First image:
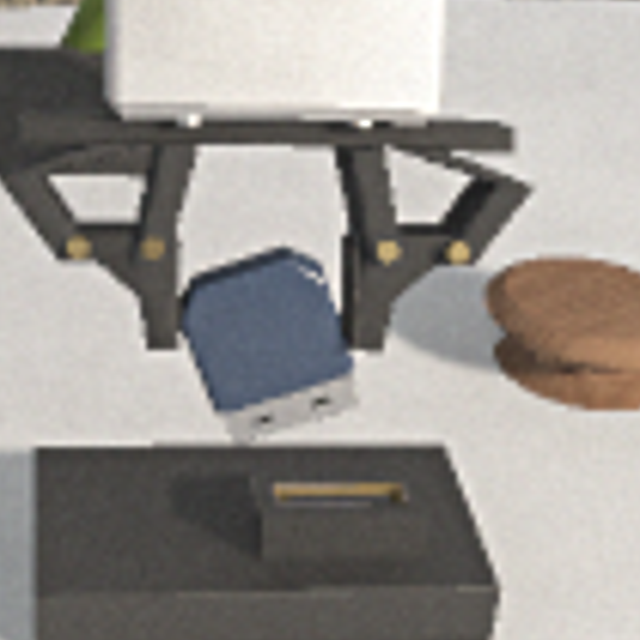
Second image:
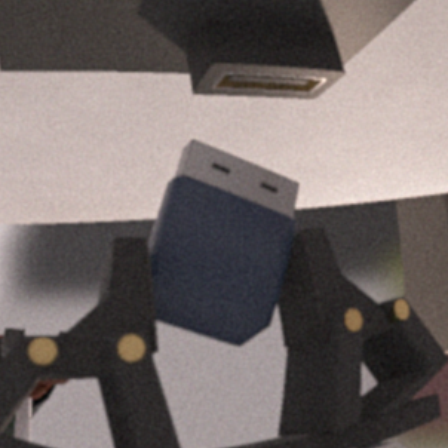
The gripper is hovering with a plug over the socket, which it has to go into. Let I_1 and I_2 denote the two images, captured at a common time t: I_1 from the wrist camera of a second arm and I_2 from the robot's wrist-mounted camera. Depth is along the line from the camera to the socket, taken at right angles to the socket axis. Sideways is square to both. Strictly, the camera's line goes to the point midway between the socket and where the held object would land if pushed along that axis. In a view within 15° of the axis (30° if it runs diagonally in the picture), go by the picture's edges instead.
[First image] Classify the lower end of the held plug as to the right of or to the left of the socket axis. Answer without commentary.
Left

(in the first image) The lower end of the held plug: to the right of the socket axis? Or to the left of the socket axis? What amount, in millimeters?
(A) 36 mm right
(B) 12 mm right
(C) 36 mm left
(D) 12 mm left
D

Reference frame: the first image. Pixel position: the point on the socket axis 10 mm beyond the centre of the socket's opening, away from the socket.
[344, 458]

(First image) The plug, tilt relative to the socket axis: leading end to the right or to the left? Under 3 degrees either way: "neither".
Right

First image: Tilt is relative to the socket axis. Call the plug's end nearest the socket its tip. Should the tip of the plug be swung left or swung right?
It should be swung left.

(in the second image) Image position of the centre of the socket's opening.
[271, 83]

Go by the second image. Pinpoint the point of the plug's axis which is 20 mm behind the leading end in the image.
[221, 247]

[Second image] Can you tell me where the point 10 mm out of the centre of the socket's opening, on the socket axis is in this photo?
[278, 120]

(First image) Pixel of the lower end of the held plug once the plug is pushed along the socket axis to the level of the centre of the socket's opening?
[289, 496]

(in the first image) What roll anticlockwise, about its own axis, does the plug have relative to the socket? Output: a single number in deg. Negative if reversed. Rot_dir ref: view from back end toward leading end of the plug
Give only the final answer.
-1

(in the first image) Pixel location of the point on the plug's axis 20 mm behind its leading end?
[268, 343]

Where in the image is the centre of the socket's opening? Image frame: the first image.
[340, 494]

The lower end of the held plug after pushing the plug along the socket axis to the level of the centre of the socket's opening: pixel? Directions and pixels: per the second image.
[229, 81]

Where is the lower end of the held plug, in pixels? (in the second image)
[242, 165]

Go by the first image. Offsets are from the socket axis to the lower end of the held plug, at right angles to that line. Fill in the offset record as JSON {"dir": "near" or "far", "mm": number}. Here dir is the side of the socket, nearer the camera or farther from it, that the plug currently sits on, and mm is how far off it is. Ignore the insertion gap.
{"dir": "near", "mm": 3}

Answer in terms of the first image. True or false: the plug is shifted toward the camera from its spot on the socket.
True

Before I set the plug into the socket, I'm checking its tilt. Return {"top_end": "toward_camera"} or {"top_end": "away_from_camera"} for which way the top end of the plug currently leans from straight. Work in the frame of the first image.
{"top_end": "toward_camera"}

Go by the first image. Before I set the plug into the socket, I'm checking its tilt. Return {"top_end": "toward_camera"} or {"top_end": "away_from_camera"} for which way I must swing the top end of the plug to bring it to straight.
{"top_end": "away_from_camera"}

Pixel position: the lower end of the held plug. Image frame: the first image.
[296, 417]

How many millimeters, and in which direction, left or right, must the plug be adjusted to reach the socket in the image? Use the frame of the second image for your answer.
10 mm, right
